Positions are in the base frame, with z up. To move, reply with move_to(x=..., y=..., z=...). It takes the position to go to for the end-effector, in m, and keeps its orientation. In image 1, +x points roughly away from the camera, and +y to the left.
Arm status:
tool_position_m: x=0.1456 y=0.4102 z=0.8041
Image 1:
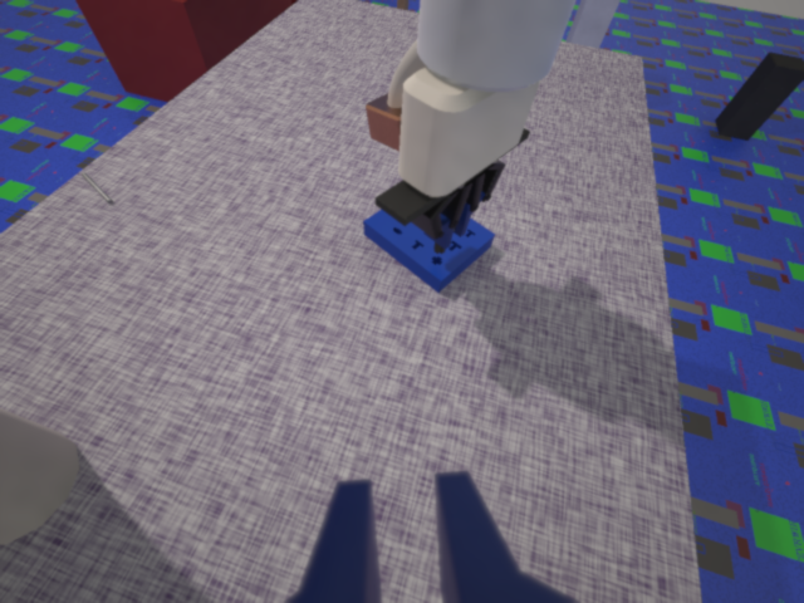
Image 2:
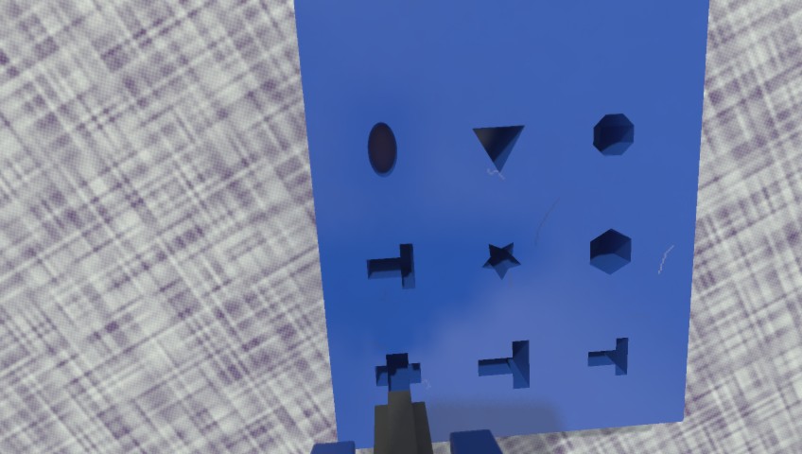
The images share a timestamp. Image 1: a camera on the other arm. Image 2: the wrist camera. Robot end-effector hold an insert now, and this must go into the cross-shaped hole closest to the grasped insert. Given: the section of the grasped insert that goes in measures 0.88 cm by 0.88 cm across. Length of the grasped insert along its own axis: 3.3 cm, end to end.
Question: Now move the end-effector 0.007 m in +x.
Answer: move_to(x=0.1526, y=0.4102, z=0.8041)
